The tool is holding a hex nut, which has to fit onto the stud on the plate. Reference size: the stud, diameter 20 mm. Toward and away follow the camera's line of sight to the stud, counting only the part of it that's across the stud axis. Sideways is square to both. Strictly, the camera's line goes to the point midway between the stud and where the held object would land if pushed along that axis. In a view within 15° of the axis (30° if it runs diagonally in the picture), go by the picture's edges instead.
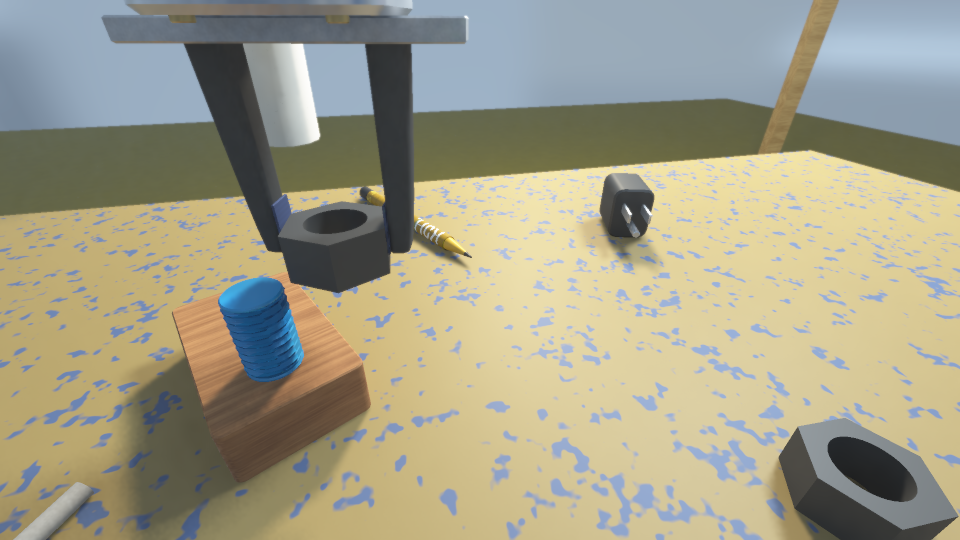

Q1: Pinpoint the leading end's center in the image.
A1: (344, 265)
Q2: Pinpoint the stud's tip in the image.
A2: (250, 292)
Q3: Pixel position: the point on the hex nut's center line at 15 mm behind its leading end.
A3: (336, 226)
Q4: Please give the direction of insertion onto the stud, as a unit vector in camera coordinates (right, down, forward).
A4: [0.00, 0.86, 0.51]
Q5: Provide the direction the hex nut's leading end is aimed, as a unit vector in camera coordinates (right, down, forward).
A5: [0.01, 0.87, 0.50]
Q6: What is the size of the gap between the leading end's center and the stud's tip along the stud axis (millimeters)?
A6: 2.2 mm
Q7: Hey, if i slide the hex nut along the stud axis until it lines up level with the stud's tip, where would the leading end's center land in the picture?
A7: (345, 270)
